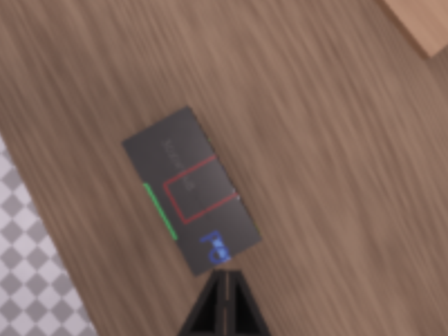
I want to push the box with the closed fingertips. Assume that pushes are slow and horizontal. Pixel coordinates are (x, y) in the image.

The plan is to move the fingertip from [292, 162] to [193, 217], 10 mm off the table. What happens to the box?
It slides, and turns clockwise by about 45° (seen from above).
